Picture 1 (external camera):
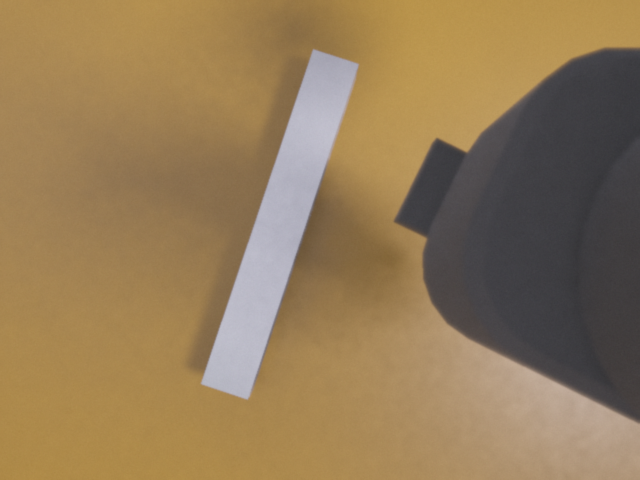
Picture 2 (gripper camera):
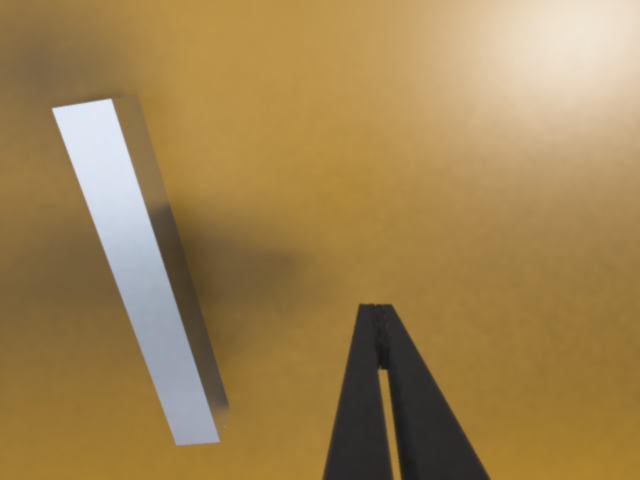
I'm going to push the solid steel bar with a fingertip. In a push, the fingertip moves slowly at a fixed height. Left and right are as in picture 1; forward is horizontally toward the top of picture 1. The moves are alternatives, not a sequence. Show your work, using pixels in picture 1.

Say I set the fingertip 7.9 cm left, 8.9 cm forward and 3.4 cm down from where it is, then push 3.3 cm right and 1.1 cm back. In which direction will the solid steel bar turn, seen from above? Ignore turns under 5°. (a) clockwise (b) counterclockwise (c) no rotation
Center of mass: [282, 223]
Path: [270, 47] to [353, 74]
Looking along the push, its line passes 6.4 cm left of the center of mass.
Pushing on the left turns it clockwise.
Answer: a

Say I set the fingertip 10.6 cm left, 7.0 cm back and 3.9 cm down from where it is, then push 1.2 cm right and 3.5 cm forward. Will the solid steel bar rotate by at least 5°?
Center of mass: [282, 223]
Path: [198, 455] to [229, 364]
Looking along the push, its line passes 0.2 cm left of the center of mass.
That leaves almost no lever to turn it.
Answer: No
